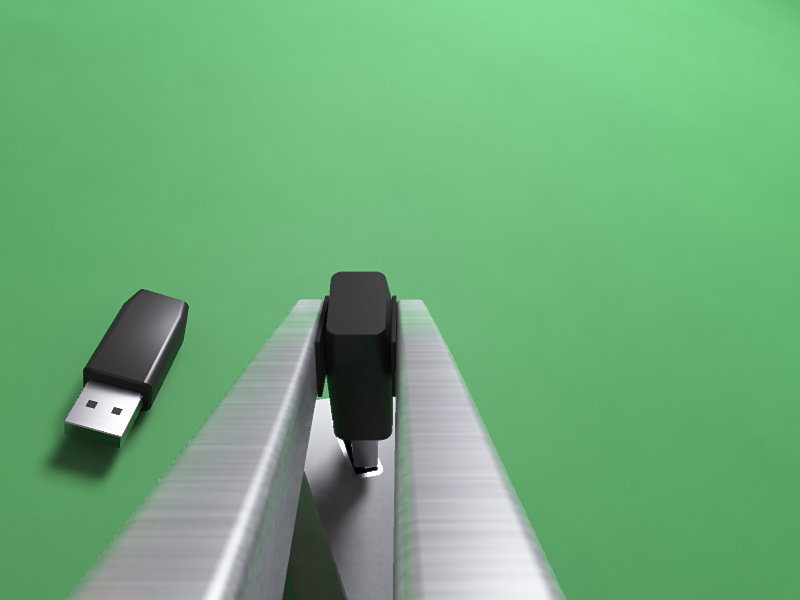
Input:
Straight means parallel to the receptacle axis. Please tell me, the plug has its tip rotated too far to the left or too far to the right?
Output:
Too far to the right.
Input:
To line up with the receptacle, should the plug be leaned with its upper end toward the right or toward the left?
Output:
Its upper end should be leaned toward the right.
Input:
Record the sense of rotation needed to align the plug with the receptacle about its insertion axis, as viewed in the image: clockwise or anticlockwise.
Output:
anticlockwise
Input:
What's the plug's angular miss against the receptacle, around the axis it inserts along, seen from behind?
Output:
22 degrees clockwise
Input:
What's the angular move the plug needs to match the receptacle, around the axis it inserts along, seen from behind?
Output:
22 degrees counterclockwise
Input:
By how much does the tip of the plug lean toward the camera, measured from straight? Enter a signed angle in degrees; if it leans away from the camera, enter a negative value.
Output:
-10°
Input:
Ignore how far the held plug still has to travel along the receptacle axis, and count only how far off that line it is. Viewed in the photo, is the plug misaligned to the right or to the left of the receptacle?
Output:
Right
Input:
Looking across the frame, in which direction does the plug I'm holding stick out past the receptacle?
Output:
To the right.
